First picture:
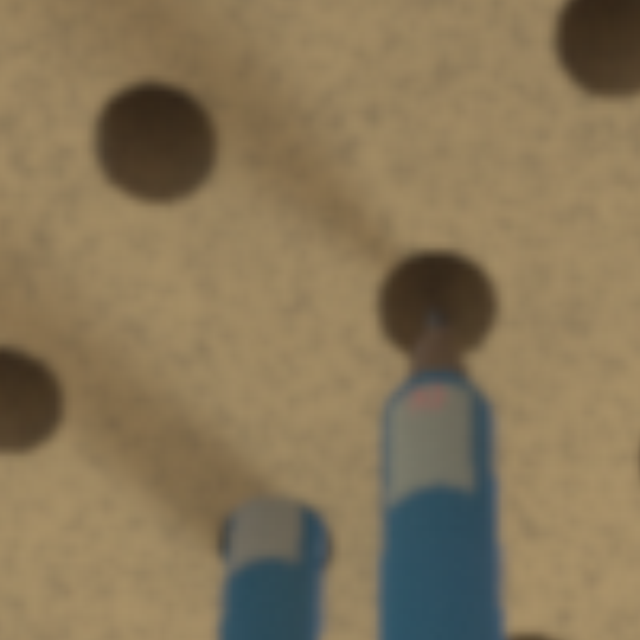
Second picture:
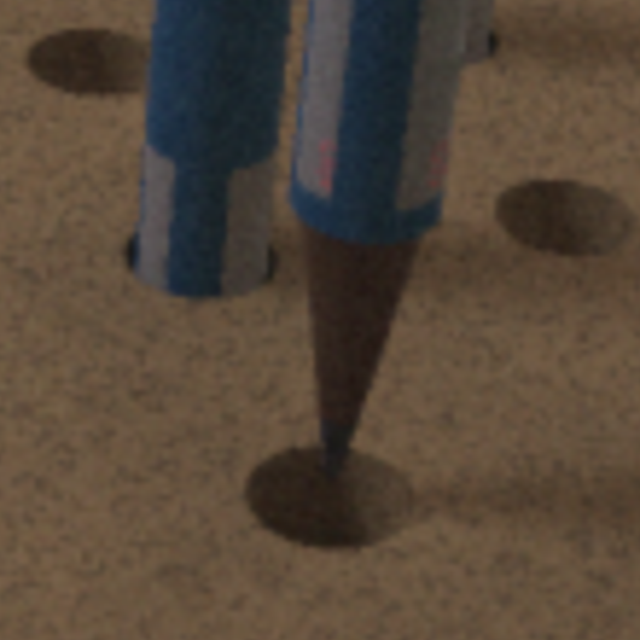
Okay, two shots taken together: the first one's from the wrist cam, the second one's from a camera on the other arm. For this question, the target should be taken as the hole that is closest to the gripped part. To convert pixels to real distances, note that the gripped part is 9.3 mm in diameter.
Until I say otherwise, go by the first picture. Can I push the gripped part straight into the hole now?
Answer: Yes. It's lined up and straight, so slide it straight in.
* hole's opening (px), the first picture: (436, 306)
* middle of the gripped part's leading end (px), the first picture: (436, 315)
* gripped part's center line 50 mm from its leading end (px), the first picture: (440, 605)
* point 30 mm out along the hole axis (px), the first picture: (440, 467)
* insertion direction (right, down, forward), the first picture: [0.00, -0.62, 0.79]
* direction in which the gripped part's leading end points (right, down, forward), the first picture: [0.01, -0.61, 0.79]
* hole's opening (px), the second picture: (330, 496)
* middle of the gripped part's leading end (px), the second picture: (332, 476)
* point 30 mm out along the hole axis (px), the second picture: (377, 91)
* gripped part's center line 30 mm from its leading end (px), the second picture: (382, 67)
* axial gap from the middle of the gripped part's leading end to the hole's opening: 1.6 mm
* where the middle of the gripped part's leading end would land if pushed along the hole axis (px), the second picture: (329, 496)
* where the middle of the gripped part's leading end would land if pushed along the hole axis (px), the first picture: (436, 307)
